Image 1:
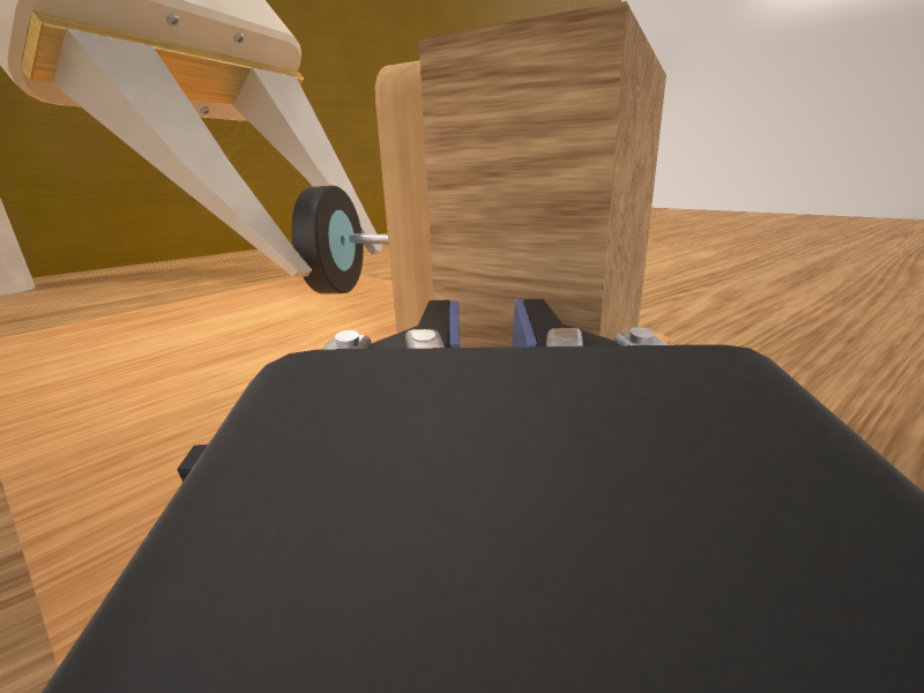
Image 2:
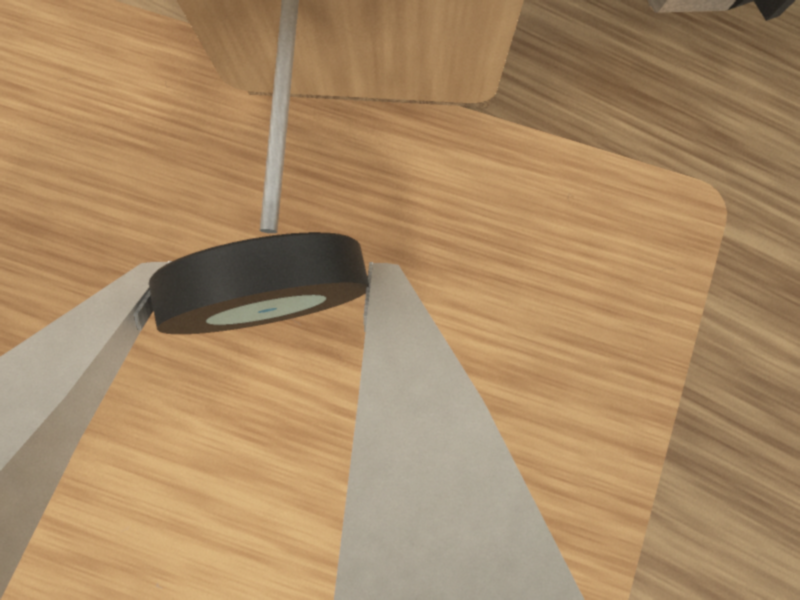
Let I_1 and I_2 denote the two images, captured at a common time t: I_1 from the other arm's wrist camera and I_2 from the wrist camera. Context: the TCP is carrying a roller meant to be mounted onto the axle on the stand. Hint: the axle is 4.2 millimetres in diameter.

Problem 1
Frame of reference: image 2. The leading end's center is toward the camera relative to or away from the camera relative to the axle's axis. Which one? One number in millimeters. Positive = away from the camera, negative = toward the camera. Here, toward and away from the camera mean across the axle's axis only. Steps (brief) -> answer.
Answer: Image 2: leading end at (258, 263), axle at (268, 231)
Image 1: leading end at (342, 240), axle at (352, 238)
Let g be the gap along the axis, d the offset away from image 2's camera, and s the offset to the right in image 2
s ≈ -1.7 mm
In image 2 it looks 8.0 mm out along the axis: 0.97 g + 0.24 d = 8.0
In image 1 it looks 1.4 mm across the axis (down is positive): 0.92 d + 0.39 s = 1.4
Solving: g = 7.7 mm, d = 2.2 mm
So: 2.2
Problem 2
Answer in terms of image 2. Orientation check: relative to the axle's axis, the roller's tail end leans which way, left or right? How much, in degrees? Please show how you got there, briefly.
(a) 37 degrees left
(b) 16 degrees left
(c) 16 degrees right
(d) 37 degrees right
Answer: Leading end at (258, 263)
10 mm back along its center line: (266, 304)
If it were straight, that would be at (254, 304)
The difference has a component of 12.0 px right
At about 4.3 px/mm, that's 12.0 / 4.3 = 2.8 mm
Its tail end leans asin(2.8 / 10) = 16° that way, so its leading end points left
So: c
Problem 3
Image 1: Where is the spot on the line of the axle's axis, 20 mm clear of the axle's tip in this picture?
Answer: (319, 236)
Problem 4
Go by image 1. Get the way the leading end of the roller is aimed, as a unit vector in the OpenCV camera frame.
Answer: [0.98, 0.00, -0.19]
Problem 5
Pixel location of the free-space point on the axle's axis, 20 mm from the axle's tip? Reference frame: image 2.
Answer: (260, 314)
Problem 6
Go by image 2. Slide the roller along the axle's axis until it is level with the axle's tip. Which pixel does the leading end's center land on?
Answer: (261, 232)
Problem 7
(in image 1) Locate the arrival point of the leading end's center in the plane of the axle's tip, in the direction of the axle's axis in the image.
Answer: (355, 241)
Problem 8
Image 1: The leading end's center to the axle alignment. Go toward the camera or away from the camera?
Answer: Toward
